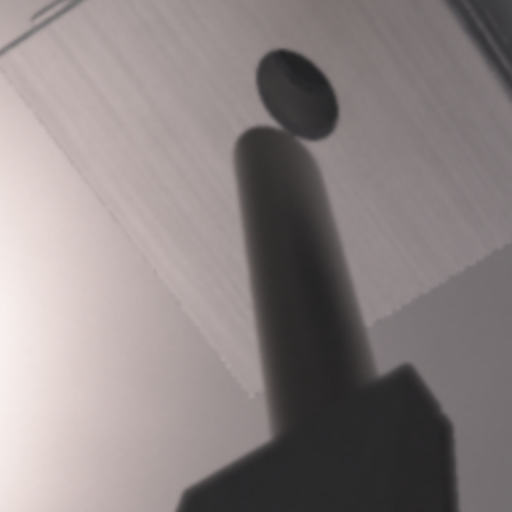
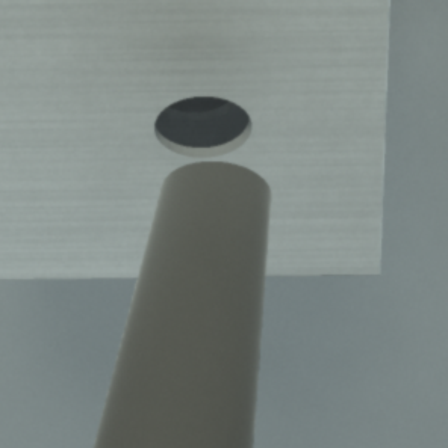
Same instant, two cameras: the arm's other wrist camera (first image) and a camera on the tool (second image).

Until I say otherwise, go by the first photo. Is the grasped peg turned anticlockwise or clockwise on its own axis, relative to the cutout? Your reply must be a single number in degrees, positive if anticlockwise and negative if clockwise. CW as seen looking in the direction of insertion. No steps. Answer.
-1
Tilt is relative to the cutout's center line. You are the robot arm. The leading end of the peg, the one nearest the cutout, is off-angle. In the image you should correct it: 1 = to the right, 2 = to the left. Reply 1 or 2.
1
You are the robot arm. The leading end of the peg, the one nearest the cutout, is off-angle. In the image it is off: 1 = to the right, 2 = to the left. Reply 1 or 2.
2
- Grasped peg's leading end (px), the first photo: [279, 175]
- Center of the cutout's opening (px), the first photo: [297, 95]
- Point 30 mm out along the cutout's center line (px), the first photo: [279, 177]
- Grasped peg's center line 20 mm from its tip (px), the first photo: [296, 255]
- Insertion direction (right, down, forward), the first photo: [0.00, -0.24, 0.97]
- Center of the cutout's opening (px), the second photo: [203, 127]
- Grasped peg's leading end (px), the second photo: [215, 193]
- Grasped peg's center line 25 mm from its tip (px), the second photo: [199, 294]
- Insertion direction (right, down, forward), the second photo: [0.00, -0.24, 0.97]
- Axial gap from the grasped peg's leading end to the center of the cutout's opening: 29.4 mm
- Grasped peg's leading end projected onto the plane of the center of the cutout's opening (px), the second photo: [203, 127]
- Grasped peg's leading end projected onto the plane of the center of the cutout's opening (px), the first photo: [297, 95]
